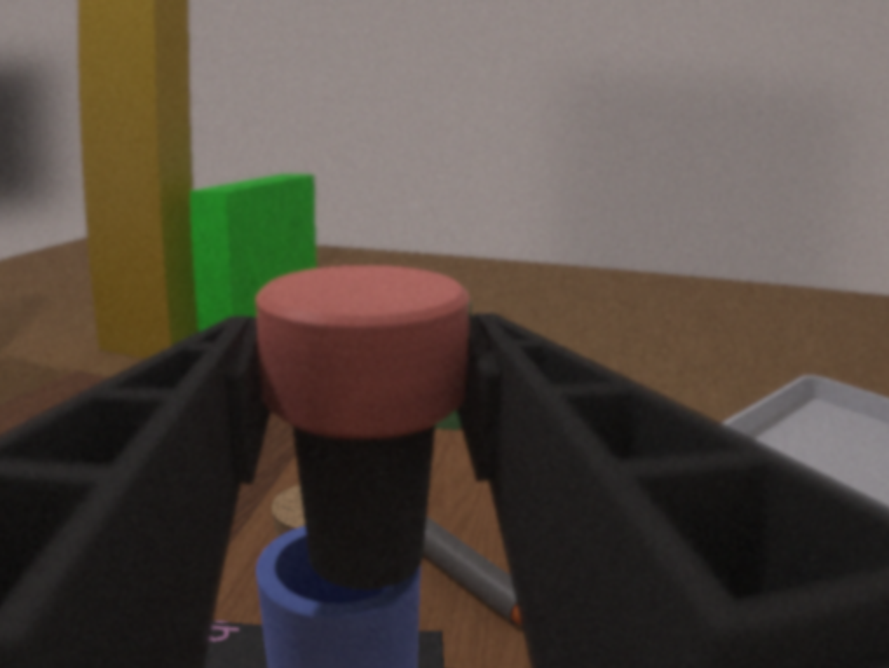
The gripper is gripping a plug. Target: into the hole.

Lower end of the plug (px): [365, 555]
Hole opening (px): [338, 563]
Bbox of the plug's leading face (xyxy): [309, 524, 422, 589]
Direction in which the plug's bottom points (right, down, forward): [0.01, 0.97, 0.25]
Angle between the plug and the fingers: 92°
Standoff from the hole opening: 3.5 mm
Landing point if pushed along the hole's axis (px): [366, 571]

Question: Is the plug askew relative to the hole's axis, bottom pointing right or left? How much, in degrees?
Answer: 0°

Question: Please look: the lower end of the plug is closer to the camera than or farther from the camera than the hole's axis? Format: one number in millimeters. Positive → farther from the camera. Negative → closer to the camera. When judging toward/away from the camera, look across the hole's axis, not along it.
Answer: -2.4

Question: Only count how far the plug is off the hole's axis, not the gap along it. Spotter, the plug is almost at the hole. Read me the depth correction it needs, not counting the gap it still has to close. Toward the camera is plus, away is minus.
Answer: -2.4 mm

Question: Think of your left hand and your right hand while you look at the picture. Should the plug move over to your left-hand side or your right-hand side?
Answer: It should move over to the left-hand side.

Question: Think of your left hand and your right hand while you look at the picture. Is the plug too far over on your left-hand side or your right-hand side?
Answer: It's too far over on the right-hand side.
